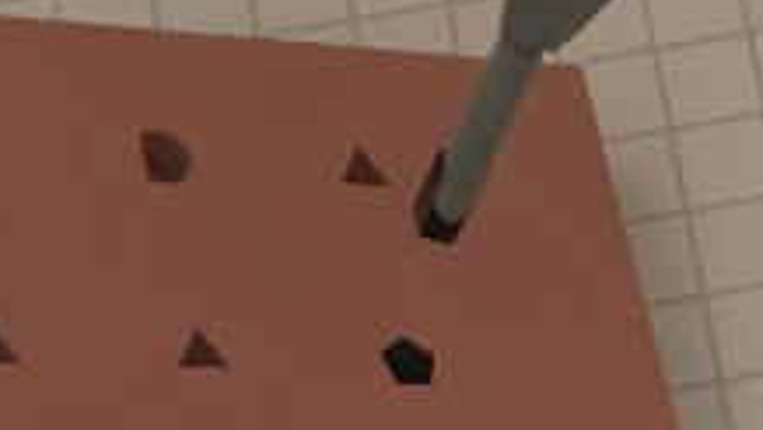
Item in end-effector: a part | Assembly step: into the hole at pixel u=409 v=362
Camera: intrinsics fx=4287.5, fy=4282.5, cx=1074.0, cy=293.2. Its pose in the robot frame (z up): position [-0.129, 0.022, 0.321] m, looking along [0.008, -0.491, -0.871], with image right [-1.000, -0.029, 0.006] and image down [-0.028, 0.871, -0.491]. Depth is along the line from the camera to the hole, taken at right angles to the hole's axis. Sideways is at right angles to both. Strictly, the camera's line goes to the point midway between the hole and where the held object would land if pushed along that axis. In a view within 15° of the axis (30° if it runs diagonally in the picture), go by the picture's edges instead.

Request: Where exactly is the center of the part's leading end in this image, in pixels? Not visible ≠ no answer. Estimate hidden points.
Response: (437, 223)
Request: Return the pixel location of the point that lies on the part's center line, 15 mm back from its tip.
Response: (489, 112)
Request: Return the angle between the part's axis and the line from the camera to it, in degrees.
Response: 39
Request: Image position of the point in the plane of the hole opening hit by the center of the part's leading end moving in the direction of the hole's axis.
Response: (393, 285)
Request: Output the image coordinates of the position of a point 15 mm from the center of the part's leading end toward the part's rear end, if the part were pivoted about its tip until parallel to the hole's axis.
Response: (514, 115)
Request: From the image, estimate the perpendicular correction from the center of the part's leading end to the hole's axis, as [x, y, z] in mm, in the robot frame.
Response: [-2.0, 7.1, 0.1]
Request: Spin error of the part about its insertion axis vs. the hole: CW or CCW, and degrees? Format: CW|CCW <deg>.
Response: CW 19
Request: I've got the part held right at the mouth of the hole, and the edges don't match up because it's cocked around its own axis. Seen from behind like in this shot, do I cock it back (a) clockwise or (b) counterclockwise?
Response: b
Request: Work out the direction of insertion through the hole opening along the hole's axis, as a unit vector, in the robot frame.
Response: [0.49, 0.15, -0.86]
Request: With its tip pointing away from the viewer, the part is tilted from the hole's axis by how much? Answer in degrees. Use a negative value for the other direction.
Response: 5
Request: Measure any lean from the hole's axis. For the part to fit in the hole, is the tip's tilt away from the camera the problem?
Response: Yes
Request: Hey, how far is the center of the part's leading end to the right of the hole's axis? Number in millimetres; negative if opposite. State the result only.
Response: -5
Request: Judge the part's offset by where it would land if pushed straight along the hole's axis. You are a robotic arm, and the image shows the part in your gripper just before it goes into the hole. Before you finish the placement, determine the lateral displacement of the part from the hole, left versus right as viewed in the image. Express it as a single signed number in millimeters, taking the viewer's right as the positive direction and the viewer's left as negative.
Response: -5 mm
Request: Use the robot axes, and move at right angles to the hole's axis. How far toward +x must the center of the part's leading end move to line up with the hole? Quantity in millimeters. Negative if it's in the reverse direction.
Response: -2
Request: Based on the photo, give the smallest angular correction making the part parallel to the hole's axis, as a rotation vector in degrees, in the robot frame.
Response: [2, -8, 0]
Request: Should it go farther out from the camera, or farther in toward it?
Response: Farther in toward the camera, 6 mm.
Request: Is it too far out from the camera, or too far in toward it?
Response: Too far out from the camera, 6 mm.
